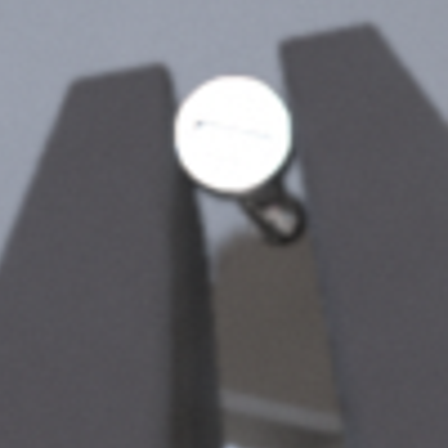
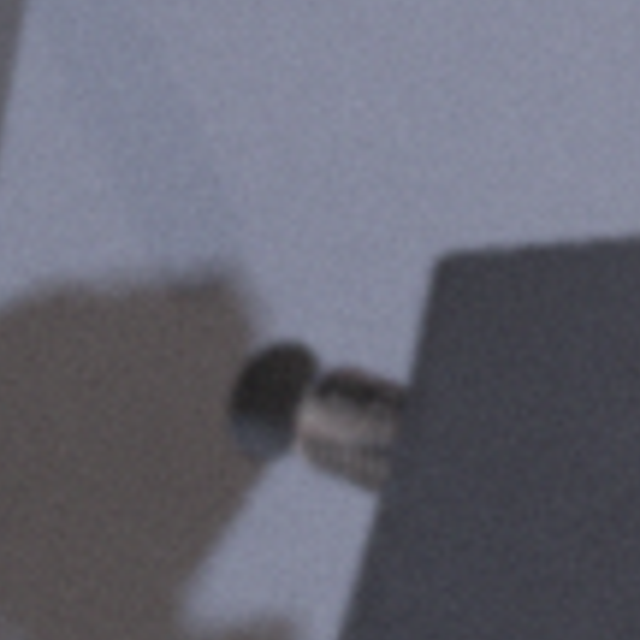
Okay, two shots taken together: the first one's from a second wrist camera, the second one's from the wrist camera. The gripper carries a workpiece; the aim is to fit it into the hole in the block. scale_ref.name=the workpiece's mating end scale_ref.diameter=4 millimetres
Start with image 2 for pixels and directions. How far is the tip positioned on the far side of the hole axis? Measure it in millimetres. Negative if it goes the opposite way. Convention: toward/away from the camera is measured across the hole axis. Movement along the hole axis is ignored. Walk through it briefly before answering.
Tip at [334, 418], hole at [277, 401]
Gap along the axis ≈ 3.5 mm
Pushed straight in, it lands at [268, 390]
Its miss has a component of 11.9 px closer to the camera
Scale that way ≈ 20.32 px/mm
Offset = 11.9 / 20.32 = 0.6 mm
Final answer: -0.6
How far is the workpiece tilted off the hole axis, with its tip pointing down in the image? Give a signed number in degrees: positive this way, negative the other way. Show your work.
Tip at [334, 418]
10 mm back along its center line: [534, 496]
If it were straight, that would be at [535, 504]
The difference has a component of 6.7 px up in the image
At about 30.8 px/mm, that's 6.7 / 30.8 = 0.2 mm
Its back end leans asin(0.2 / 10) = 1° that way, so its tip points down in the image
Final answer: +1
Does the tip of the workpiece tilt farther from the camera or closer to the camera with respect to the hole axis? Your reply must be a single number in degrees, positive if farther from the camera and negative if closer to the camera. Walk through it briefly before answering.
If it were straight, the workpiece would be seen about 45° from end-on
It's seen about 44° from end-on
Its back end leans 45 - 44 = 1° closer to the camera, so its tip points farther from the camera
Final answer: +1
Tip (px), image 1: [271, 214]
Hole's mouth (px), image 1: [280, 218]
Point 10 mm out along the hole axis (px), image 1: [272, 192]
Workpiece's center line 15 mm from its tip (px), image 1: [252, 174]
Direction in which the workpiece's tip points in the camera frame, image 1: [0.19, 0.29, 0.94]
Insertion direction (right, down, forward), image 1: [0.16, 0.30, 0.94]
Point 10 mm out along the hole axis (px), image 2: [470, 484]
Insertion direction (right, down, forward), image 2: [-0.66, -0.25, 0.71]
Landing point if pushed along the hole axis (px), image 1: [274, 223]
